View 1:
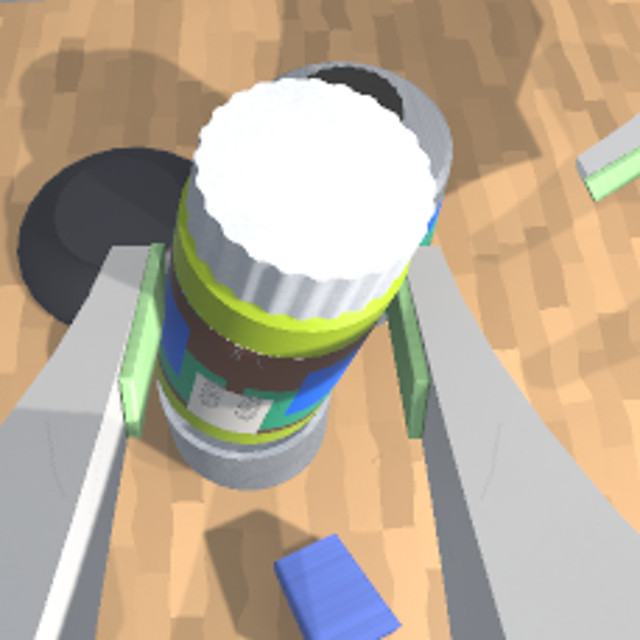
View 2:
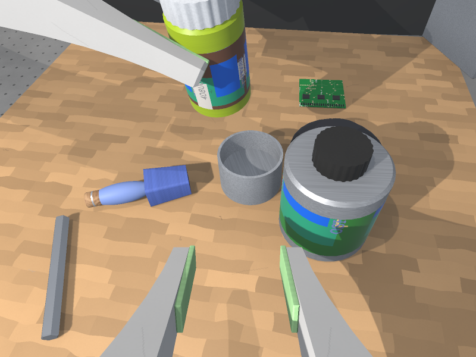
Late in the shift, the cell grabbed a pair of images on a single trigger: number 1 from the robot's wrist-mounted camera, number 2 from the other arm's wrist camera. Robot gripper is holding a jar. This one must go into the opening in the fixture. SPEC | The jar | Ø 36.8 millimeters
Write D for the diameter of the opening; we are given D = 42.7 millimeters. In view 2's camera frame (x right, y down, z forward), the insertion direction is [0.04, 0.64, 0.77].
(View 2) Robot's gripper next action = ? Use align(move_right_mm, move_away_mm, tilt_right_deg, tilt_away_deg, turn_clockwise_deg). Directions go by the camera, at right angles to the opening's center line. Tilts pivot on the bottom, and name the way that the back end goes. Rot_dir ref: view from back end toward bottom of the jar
align(16.8, -3.1, 4, 10, 0)
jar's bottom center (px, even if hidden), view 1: (242, 363)
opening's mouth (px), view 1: (244, 377)
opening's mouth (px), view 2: (250, 152)
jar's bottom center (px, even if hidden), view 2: (220, 95)
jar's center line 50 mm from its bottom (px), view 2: (205, 21)
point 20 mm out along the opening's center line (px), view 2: (249, 131)
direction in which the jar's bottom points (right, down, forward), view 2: [0.09, 0.49, 0.86]
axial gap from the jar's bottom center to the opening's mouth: 48 mm
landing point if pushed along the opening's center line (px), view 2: (226, 151)
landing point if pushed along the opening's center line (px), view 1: (249, 437)
